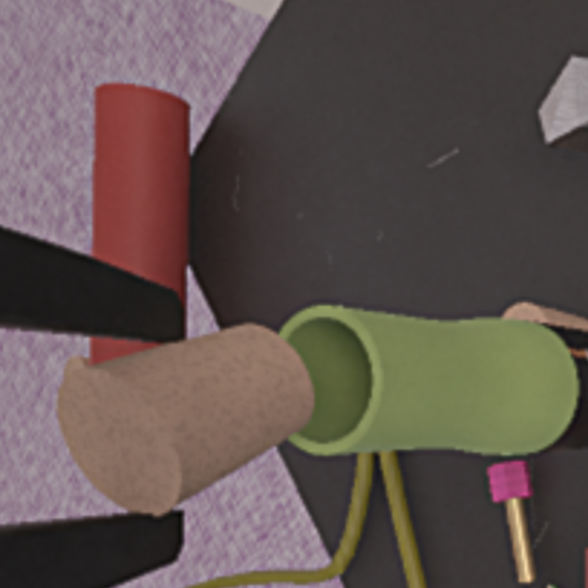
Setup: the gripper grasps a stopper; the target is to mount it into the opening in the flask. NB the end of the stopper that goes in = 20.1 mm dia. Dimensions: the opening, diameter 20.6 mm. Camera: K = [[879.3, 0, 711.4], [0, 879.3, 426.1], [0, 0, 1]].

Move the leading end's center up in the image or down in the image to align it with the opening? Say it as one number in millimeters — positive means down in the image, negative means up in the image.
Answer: -0.3
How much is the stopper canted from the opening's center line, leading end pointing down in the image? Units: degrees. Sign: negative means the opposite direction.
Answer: -21
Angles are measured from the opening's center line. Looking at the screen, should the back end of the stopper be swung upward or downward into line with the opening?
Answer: upward
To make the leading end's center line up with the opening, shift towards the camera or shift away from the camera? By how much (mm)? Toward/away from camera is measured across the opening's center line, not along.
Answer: Towards, 3.5 mm
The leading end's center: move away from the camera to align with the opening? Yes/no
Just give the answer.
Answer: No
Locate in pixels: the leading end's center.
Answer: (266, 380)
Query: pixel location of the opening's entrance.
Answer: (322, 380)
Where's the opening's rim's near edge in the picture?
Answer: (372, 382)
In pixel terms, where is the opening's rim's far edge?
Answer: (274, 378)
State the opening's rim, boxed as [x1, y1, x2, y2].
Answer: [274, 317, 372, 443]
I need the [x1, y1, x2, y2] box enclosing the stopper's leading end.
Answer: [220, 324, 313, 434]
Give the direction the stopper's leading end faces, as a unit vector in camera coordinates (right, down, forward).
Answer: [0.35, -0.38, 0.86]
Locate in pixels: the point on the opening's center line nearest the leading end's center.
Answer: (283, 379)
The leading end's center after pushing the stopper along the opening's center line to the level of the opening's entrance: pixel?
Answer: (305, 381)
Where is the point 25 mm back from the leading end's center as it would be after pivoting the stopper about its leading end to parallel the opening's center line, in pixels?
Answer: (106, 375)
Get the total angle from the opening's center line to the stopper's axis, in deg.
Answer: 21 degrees
